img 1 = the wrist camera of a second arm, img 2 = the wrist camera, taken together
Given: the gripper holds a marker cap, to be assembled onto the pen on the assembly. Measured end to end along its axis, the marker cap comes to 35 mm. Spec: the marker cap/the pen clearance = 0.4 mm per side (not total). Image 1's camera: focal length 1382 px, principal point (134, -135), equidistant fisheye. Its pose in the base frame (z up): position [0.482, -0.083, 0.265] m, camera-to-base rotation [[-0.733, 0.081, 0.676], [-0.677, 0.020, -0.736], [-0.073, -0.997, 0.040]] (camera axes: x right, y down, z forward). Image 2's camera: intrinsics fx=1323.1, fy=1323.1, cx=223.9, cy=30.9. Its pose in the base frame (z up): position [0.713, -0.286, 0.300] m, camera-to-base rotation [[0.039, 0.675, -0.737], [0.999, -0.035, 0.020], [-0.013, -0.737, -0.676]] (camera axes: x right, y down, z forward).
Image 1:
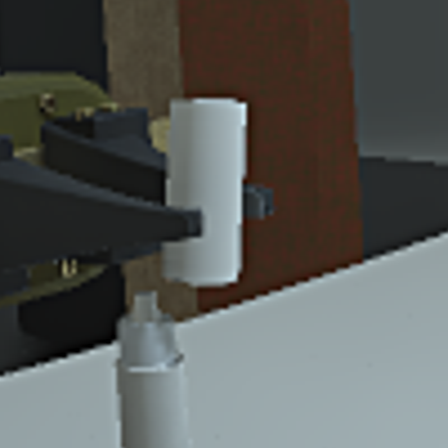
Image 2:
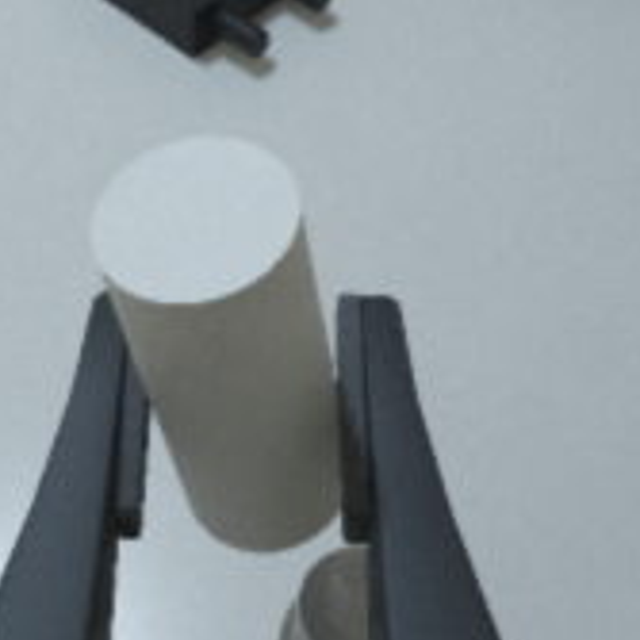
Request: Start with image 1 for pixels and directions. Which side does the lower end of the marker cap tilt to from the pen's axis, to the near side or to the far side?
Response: Near side
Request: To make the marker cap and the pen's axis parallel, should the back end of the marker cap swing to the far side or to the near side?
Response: Near side
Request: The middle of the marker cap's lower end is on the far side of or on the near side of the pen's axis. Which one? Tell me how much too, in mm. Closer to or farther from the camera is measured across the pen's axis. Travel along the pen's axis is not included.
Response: Near side, 0.2 mm
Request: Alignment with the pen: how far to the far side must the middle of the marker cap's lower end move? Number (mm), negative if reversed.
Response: 0.2
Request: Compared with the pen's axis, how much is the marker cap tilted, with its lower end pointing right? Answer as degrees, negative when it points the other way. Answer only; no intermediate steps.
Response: -7
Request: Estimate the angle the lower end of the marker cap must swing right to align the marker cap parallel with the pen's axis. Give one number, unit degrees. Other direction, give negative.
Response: 7
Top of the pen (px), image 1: (144, 293)
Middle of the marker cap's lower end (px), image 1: (200, 278)
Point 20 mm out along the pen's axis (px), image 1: (136, 194)
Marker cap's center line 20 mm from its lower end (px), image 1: (204, 177)
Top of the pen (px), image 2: (362, 576)
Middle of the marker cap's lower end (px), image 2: (268, 473)
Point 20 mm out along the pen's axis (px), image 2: (378, 450)
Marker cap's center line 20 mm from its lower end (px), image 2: (230, 339)
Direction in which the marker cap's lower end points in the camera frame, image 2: [0.17, 0.73, 0.66]
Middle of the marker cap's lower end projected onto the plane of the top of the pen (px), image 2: (268, 486)
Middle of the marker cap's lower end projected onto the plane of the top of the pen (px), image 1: (201, 289)
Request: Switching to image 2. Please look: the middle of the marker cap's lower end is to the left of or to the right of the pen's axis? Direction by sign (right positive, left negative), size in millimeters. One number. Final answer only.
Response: -8.5
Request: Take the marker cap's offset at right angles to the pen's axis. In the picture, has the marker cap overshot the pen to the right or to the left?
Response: It has overshot to the left.
